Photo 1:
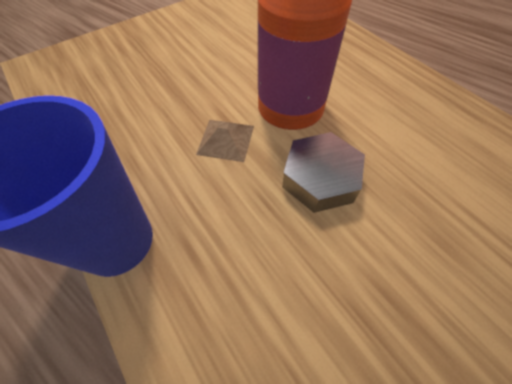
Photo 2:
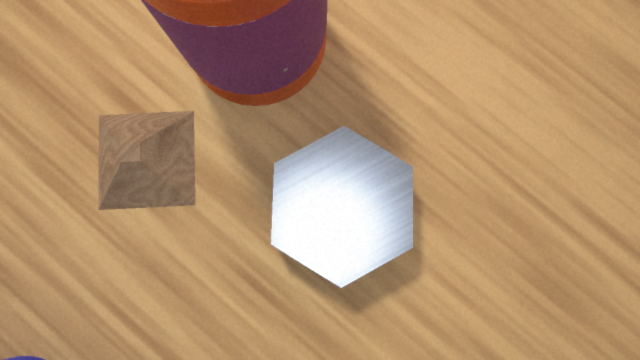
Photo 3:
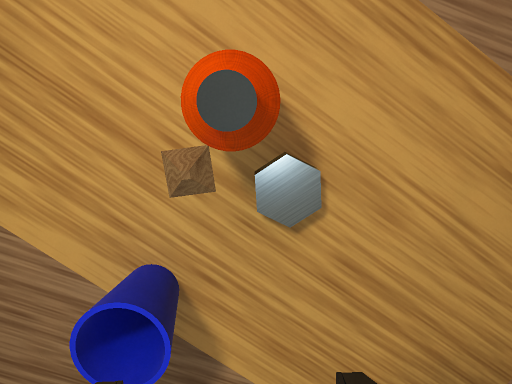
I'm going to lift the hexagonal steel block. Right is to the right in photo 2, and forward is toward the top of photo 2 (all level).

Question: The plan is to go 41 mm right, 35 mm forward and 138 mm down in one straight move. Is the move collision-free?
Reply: Yes
